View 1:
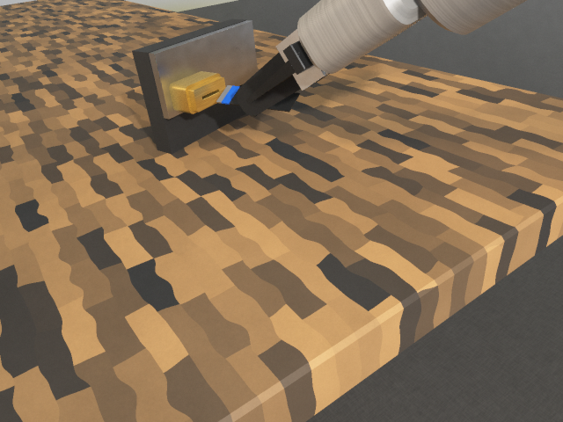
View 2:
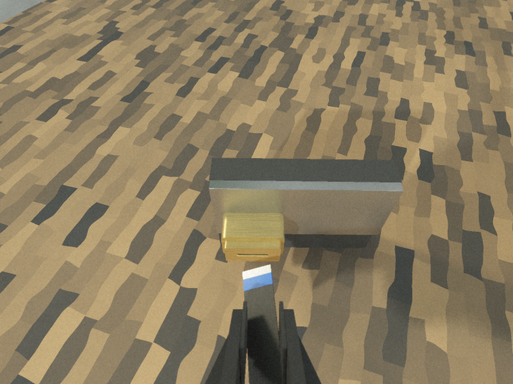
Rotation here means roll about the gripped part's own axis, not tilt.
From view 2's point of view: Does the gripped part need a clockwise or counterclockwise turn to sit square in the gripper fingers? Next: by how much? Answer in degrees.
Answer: 23.0° clockwise
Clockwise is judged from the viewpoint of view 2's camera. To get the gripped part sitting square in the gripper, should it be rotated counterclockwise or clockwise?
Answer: Clockwise
